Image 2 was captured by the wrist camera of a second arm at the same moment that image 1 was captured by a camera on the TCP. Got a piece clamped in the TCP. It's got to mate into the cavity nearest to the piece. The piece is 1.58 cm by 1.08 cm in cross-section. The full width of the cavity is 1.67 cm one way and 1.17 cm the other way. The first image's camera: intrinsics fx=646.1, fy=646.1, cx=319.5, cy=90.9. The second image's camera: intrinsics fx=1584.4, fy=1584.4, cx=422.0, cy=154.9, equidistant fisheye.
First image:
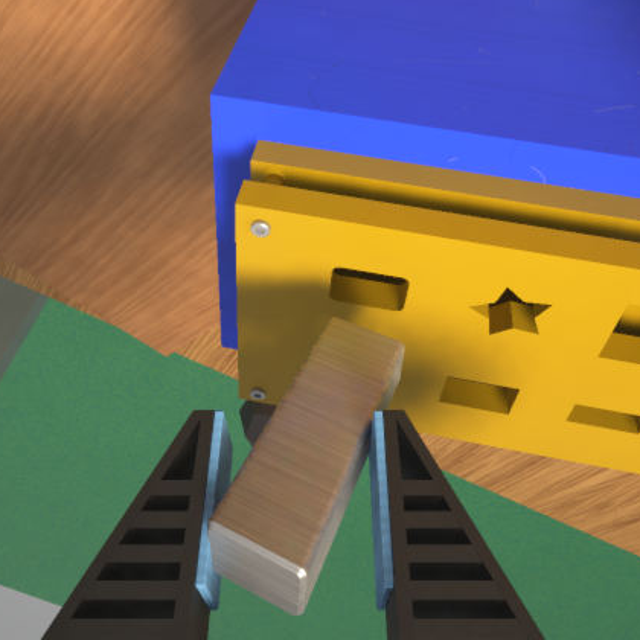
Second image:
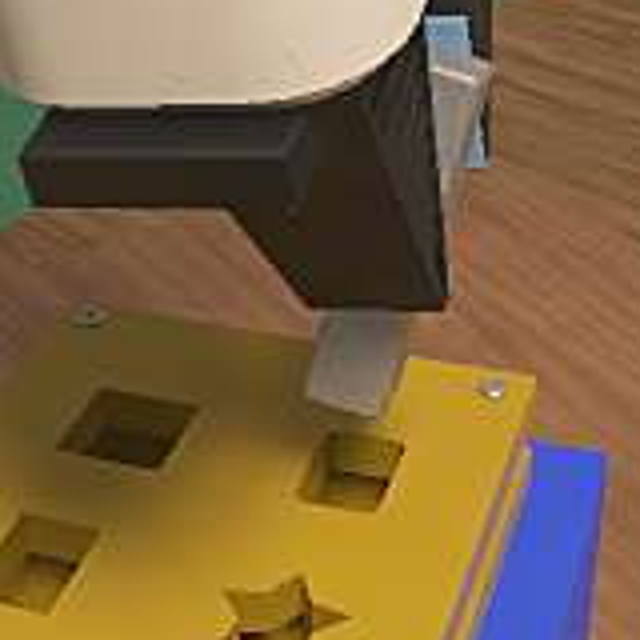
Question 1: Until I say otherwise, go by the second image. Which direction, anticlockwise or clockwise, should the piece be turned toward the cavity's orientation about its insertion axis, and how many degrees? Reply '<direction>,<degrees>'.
clockwise,3.2
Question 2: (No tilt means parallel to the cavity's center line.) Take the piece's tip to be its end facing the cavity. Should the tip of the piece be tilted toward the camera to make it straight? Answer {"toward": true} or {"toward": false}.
{"toward": false}
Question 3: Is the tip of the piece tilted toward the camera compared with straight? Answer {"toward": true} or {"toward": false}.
{"toward": true}
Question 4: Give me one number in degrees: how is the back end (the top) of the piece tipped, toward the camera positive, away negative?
-12.4°
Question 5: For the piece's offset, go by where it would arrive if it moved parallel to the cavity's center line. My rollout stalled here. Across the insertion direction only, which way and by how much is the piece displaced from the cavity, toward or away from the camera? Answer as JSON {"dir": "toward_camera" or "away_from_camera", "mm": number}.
{"dir": "toward_camera", "mm": 0.8}
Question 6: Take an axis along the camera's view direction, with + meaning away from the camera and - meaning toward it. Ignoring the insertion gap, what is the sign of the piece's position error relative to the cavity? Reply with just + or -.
-
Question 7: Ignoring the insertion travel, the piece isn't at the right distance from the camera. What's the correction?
Move it farther from the camera.
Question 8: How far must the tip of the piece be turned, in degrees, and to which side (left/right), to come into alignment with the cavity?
15.4 degrees, right
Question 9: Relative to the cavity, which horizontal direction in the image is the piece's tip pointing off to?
Left
